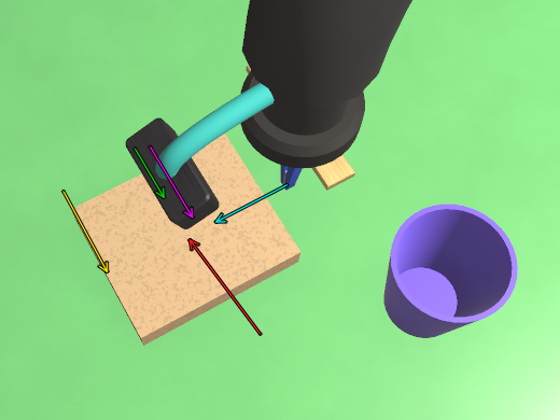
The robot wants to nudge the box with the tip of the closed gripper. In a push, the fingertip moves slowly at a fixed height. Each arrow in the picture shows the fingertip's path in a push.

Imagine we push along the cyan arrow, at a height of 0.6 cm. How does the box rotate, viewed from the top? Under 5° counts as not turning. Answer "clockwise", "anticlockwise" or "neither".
neither
